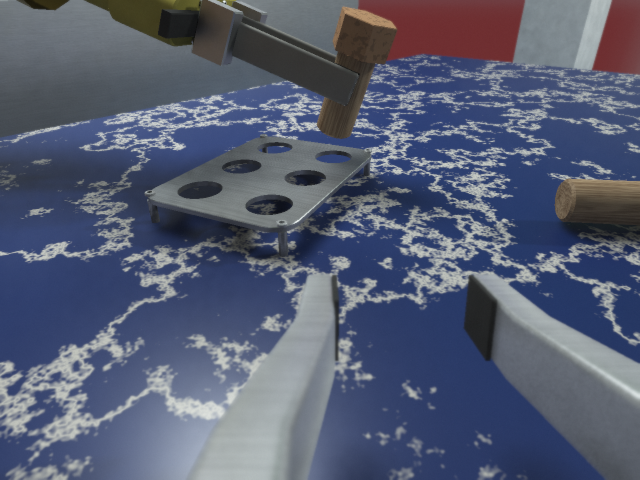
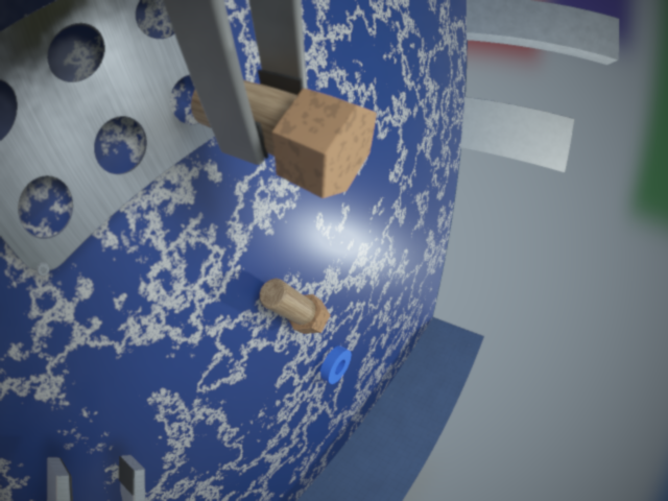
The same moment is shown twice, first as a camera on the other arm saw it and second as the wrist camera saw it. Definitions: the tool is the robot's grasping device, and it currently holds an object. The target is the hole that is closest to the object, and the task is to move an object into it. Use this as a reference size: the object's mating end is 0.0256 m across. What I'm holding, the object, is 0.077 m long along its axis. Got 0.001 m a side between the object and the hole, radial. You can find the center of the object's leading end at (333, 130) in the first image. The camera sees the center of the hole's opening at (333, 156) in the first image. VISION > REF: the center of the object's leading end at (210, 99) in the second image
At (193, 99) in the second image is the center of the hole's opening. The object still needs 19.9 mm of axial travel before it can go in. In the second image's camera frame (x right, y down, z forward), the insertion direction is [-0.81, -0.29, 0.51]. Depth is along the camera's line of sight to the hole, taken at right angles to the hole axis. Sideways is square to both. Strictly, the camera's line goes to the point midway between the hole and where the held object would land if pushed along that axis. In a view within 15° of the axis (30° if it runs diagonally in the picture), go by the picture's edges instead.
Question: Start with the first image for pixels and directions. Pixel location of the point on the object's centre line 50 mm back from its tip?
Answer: (355, 60)
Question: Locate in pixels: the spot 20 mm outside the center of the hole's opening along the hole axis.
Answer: (333, 129)
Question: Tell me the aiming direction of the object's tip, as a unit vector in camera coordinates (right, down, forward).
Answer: [-0.27, 0.76, 0.59]
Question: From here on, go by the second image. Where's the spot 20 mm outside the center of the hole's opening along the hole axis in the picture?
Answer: (213, 96)
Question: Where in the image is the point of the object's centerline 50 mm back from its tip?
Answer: (292, 128)
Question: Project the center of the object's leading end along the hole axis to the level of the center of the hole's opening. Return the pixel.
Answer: (191, 102)
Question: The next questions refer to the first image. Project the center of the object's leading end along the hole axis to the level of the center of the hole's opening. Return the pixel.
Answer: (333, 157)
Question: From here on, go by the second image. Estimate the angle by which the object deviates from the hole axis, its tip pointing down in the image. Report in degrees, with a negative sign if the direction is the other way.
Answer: -17
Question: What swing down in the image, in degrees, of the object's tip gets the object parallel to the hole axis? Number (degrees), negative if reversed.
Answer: 17
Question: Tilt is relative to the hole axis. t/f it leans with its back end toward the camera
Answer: false
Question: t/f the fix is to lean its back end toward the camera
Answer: true
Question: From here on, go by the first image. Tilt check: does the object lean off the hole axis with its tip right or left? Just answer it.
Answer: left
